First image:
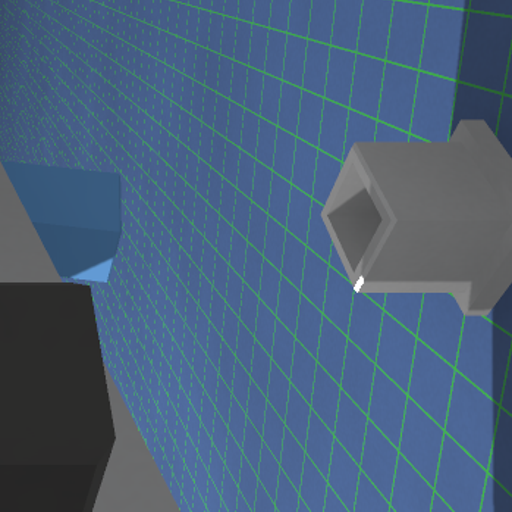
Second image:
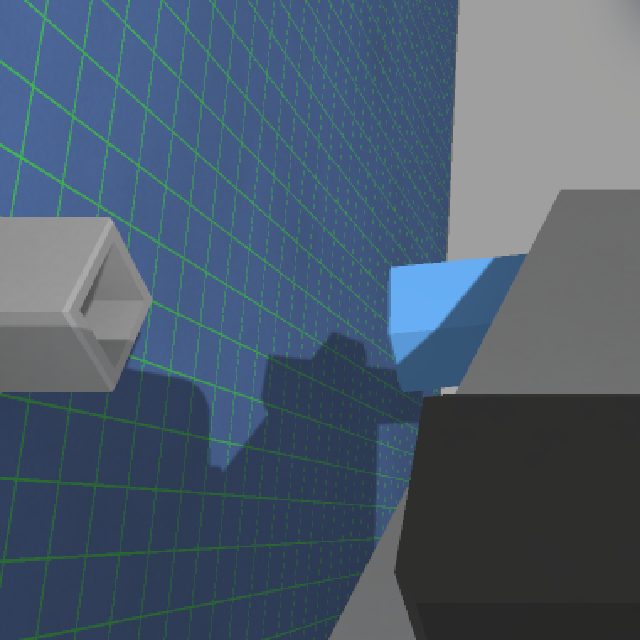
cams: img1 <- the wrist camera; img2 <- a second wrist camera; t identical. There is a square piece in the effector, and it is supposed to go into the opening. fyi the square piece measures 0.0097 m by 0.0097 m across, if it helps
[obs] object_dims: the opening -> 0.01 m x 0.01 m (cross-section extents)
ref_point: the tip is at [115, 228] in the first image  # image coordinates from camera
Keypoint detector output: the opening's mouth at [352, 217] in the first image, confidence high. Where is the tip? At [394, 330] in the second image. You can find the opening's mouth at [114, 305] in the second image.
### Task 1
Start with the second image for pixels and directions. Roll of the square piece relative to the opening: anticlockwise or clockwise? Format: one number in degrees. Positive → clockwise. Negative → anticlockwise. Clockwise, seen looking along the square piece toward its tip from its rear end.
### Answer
1

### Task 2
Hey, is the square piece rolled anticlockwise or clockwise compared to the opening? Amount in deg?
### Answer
1 degree clockwise

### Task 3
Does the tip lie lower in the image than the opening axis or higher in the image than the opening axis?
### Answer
Lower

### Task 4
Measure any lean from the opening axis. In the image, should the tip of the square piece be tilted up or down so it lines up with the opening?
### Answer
up

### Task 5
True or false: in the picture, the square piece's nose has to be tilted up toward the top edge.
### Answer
True

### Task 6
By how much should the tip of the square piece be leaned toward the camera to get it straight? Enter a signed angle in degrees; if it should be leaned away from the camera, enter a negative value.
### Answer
-6°

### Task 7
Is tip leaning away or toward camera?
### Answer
toward

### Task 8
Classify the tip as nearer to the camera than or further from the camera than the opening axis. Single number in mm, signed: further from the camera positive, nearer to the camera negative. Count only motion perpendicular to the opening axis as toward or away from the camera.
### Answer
-1.0

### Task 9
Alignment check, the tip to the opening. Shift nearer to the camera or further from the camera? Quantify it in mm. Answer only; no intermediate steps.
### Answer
1.0 mm further
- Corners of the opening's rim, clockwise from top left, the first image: [352, 161], [382, 219], [353, 272], [327, 215]
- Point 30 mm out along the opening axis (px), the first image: [118, 217]
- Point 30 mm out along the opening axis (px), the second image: [387, 305]
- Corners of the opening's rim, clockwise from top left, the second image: [113, 240], [144, 300], [114, 369], [79, 310]
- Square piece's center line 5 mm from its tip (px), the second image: [441, 325]
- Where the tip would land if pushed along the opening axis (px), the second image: [108, 330]
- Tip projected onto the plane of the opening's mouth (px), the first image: [363, 228]

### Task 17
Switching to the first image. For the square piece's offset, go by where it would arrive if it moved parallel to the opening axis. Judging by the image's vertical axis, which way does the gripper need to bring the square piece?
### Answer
Up

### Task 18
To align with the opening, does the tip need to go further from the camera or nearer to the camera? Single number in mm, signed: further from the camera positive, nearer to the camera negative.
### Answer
2.6

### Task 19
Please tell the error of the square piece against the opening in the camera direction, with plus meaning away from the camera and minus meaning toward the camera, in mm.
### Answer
-2.6 mm
